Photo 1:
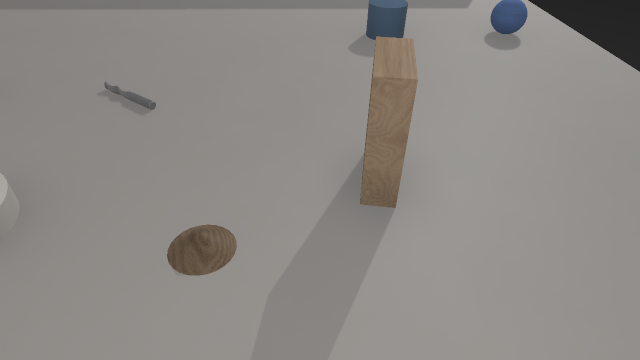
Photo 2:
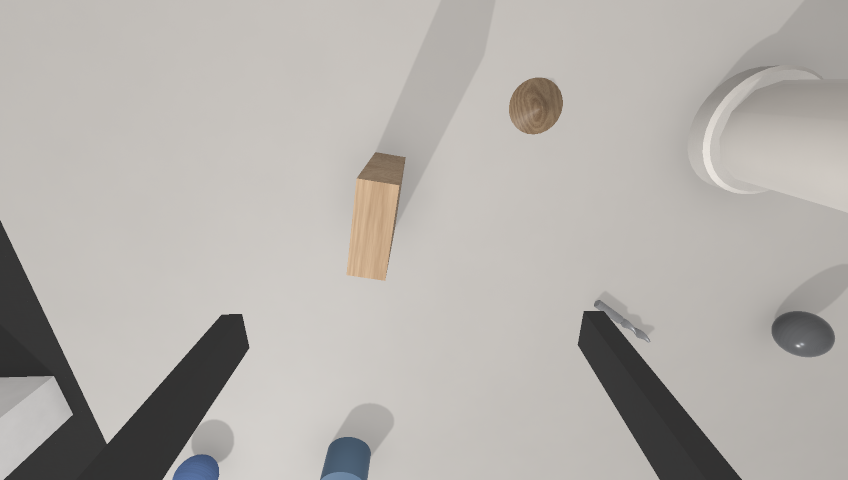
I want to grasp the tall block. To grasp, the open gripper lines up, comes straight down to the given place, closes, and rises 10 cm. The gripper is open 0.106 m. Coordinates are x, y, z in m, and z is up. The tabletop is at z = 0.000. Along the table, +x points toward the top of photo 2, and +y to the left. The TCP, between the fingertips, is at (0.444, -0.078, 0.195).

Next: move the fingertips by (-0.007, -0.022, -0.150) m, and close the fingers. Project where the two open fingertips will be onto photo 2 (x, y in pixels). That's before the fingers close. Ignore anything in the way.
(373, 210) and (526, 209)

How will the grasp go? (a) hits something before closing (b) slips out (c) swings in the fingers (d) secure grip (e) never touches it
a
